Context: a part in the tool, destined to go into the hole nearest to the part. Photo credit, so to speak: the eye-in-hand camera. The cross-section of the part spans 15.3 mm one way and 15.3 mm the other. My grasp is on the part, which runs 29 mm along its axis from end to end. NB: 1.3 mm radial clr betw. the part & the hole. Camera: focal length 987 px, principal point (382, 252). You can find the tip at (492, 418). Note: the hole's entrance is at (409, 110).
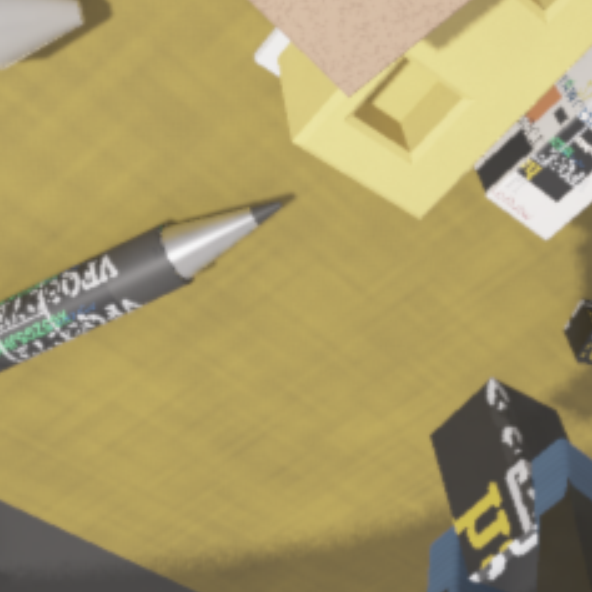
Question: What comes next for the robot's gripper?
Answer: Shift the part 4.4 mm right and 8.3 mm closer to the camera. Then push it straight in.
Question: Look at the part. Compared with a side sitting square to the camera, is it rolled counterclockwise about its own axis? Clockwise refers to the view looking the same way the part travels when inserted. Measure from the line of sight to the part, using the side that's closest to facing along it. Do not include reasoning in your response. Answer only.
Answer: yes
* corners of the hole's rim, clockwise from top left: (405, 60), (464, 102), (412, 157), (353, 119)
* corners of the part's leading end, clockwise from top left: (436, 429), (490, 378), (547, 407), (493, 455)
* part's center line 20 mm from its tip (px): (526, 516)
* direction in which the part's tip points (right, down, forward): [-0.17, -0.60, 0.78]
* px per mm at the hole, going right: 4.5
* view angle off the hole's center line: 33 deg
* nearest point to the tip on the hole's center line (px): (506, 378)
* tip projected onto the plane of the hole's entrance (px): (400, 145)
